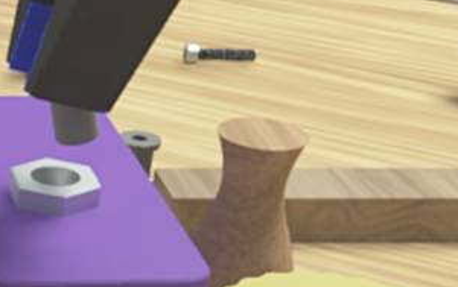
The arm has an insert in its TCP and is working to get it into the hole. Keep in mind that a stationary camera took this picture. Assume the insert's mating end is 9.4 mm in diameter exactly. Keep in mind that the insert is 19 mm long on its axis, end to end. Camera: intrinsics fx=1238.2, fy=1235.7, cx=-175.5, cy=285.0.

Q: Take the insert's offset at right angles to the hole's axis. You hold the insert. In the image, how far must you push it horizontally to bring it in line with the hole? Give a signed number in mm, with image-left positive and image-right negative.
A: +3.7 mm
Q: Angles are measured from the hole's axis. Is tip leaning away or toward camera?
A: away
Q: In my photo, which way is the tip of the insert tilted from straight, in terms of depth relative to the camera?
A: Away from the camera
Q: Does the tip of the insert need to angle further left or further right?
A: Further left
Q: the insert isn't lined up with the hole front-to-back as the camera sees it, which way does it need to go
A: back, away from the camera
